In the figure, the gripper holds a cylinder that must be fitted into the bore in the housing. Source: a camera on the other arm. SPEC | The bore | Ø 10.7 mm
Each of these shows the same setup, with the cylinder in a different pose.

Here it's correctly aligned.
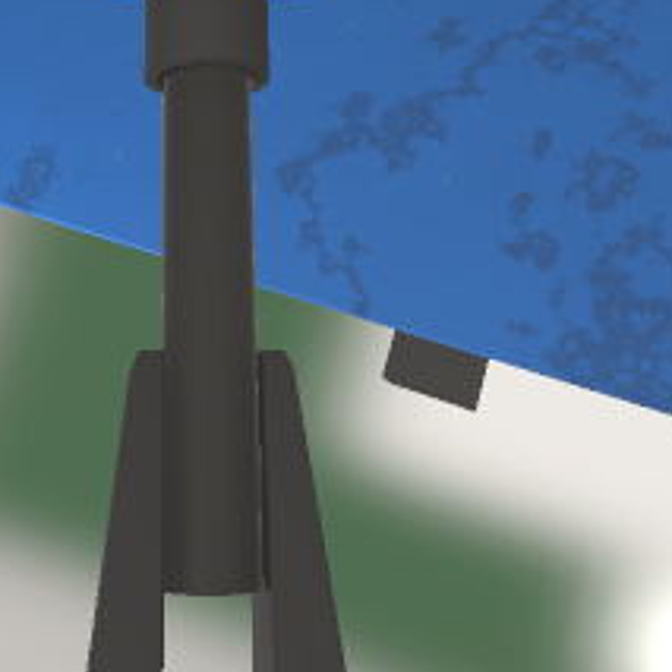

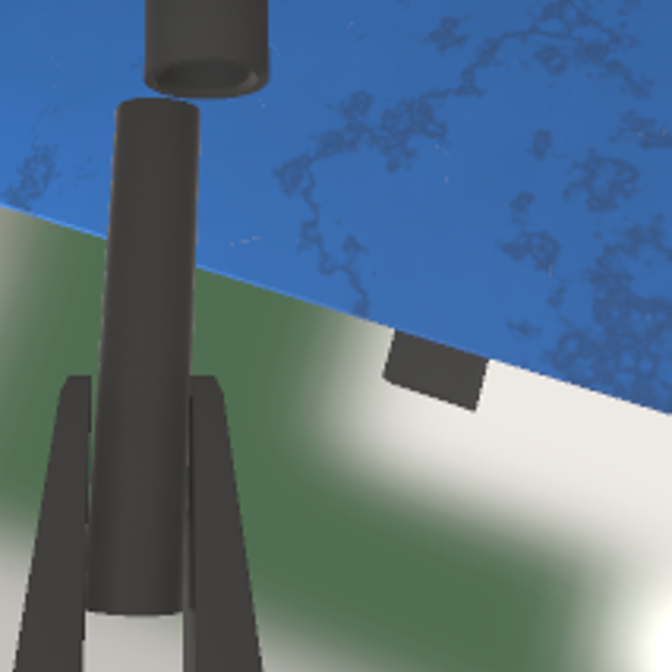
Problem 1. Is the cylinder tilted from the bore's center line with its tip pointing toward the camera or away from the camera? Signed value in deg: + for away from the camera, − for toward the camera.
+1.3
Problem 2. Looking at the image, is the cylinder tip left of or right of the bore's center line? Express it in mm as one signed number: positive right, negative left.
-5.9
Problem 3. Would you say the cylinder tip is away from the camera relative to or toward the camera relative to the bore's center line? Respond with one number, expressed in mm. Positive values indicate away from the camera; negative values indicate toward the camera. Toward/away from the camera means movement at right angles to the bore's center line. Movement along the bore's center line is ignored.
+4.6
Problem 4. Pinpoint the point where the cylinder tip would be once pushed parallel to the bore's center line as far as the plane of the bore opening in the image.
(158, 92)

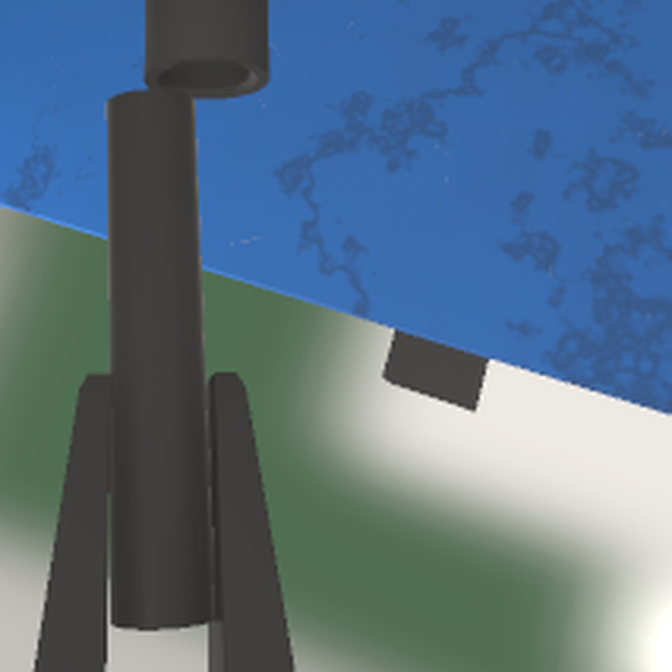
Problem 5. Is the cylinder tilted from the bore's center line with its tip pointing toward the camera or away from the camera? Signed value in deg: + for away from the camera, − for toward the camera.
-0.1
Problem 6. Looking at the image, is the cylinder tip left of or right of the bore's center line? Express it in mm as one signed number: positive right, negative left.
-6.7
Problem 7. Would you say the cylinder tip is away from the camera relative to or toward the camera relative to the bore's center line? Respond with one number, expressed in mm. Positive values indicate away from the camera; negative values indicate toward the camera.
-0.3
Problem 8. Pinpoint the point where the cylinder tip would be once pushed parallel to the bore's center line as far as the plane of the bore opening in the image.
(150, 79)

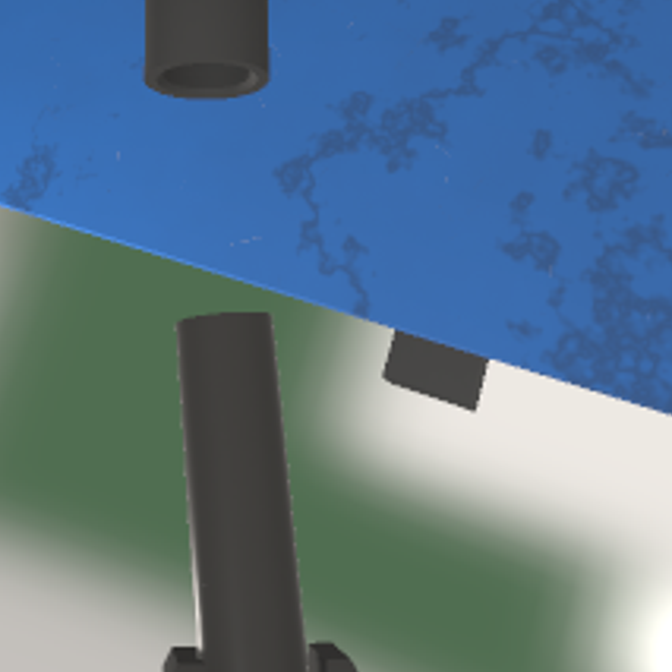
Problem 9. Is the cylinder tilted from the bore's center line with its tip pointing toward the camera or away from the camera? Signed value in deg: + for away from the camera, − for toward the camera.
+1.8
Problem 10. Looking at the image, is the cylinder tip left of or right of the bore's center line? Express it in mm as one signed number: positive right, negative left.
+1.7
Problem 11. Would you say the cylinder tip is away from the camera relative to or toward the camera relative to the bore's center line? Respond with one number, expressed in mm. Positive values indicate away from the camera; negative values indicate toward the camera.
-3.2
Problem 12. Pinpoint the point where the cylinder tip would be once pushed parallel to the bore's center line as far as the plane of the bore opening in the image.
(220, 71)

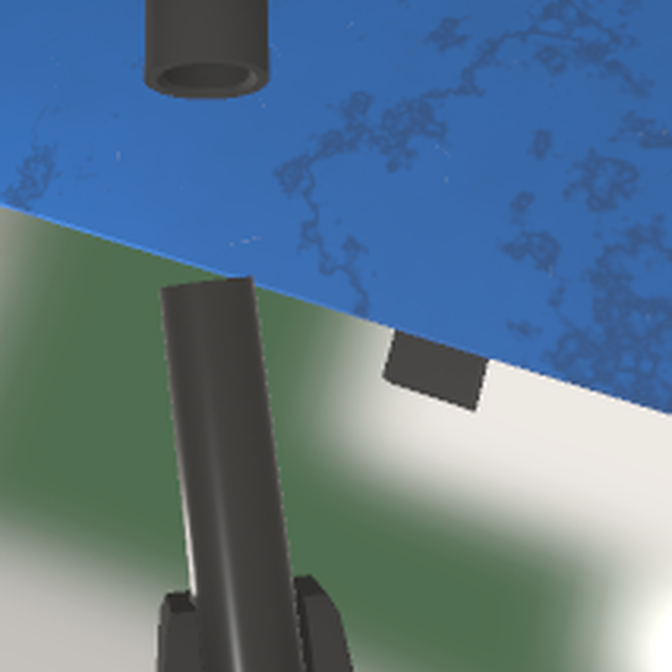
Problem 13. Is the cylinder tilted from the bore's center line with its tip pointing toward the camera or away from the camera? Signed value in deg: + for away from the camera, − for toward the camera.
-5.7
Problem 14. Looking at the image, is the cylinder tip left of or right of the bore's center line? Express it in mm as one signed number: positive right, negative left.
-0.2
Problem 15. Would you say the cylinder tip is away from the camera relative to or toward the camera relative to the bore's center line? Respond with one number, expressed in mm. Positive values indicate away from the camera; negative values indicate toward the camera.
-2.1
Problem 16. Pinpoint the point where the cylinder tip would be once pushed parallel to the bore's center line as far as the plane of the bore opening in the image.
(204, 74)

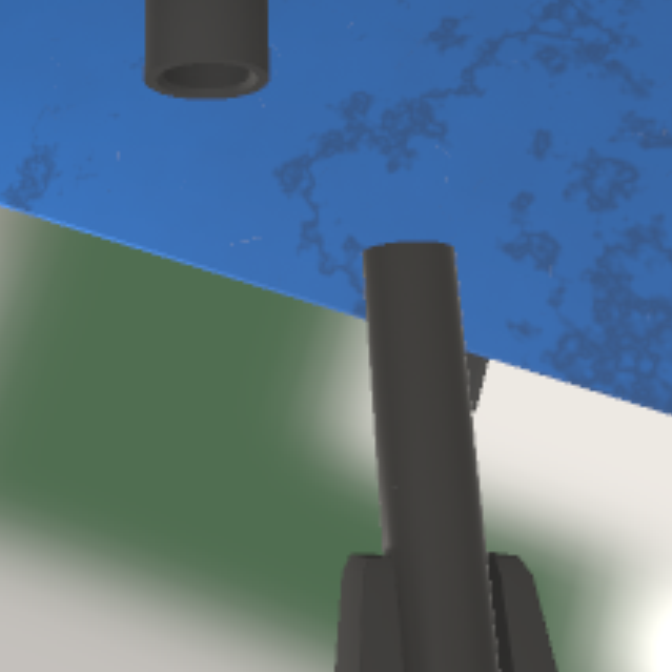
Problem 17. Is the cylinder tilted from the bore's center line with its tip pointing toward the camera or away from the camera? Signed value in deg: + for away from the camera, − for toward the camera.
+2.7
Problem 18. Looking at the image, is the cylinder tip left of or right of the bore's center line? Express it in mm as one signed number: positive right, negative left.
+22.7
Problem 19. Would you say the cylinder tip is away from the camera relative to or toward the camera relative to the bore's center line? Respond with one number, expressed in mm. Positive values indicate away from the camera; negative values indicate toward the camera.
+4.1
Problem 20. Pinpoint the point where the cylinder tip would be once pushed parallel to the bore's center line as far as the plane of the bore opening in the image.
(395, 83)

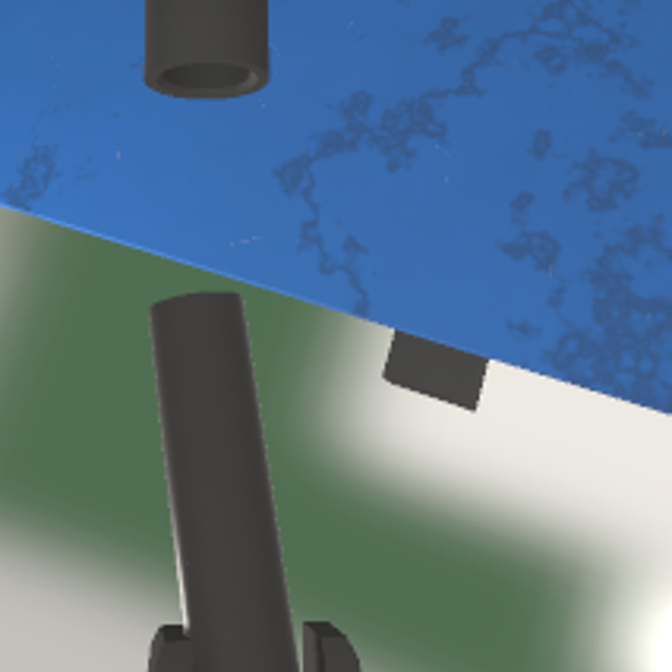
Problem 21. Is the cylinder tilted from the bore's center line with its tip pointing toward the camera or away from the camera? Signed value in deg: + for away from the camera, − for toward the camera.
+6.3
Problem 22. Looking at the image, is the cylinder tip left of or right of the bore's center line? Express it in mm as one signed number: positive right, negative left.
-1.5
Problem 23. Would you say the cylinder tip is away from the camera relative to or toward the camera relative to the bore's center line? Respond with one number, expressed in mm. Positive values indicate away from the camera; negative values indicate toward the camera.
-2.0
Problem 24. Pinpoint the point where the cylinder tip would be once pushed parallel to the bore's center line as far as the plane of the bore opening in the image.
(194, 74)
